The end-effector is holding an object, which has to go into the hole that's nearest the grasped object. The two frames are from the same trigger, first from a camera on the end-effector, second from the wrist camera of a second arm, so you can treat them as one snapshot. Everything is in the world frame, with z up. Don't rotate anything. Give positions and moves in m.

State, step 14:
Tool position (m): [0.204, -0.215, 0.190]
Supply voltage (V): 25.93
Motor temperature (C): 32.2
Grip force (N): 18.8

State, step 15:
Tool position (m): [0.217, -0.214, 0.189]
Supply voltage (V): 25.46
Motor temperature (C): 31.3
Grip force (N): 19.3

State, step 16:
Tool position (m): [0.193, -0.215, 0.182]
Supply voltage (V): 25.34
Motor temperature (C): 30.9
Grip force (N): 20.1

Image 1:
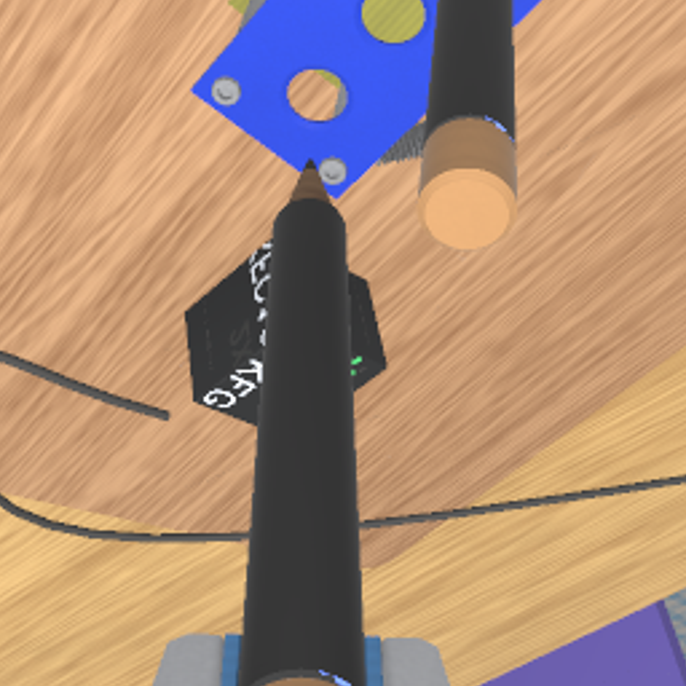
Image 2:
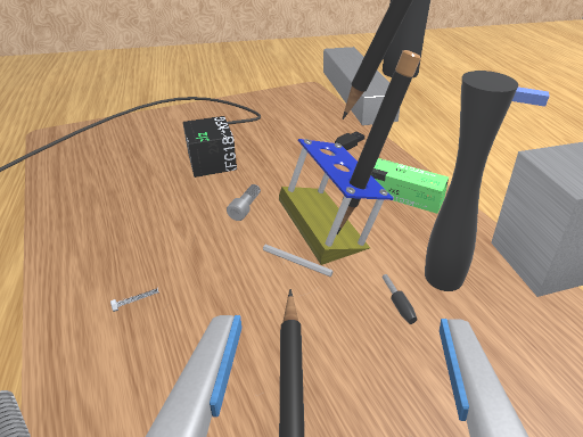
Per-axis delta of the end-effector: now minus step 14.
[-0.011, 0.000, -0.008]
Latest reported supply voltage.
25.34 V
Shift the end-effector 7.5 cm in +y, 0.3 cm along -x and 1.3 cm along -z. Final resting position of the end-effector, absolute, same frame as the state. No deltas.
[0.190, -0.140, 0.169]
